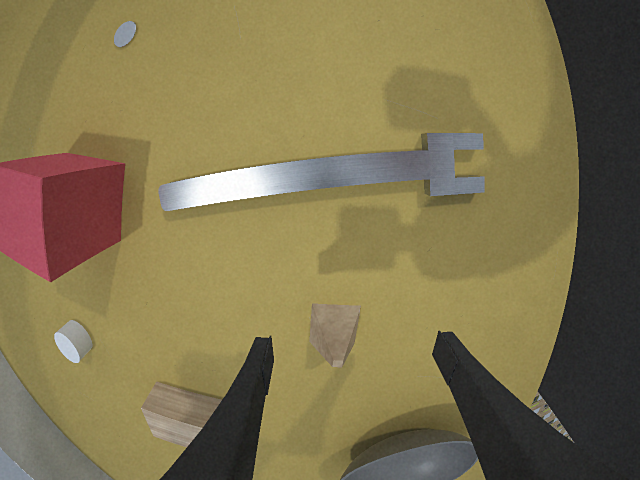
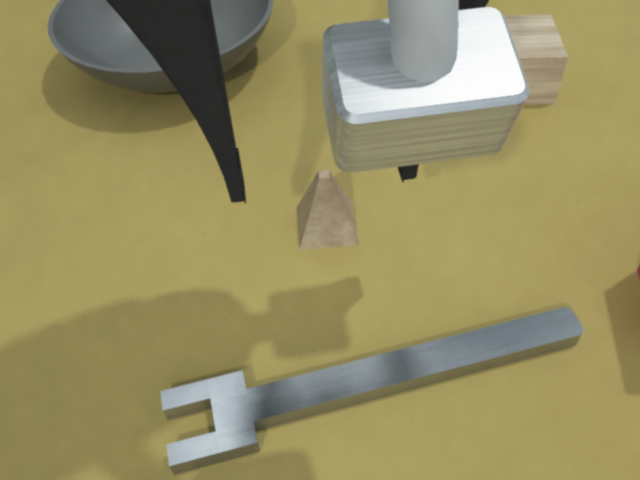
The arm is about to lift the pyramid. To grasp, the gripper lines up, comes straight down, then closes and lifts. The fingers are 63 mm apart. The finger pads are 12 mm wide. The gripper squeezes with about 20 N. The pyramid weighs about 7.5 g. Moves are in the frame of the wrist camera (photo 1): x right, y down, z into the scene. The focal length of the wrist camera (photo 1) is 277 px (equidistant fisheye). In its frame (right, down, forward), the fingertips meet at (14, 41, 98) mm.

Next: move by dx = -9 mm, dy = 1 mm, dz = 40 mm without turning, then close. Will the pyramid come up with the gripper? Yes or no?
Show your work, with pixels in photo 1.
Open fingertips: (267, 319) and (389, 318)
Their height above the table: 24 mm
Way in: clear.
Between the pads: nothing. They close 7 mm to the side of it.
Answer: No

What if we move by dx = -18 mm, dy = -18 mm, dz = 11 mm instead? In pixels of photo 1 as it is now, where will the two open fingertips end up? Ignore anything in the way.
(232, 295) and (386, 296)

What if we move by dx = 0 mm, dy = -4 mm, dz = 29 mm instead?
(282, 318) and (413, 316)
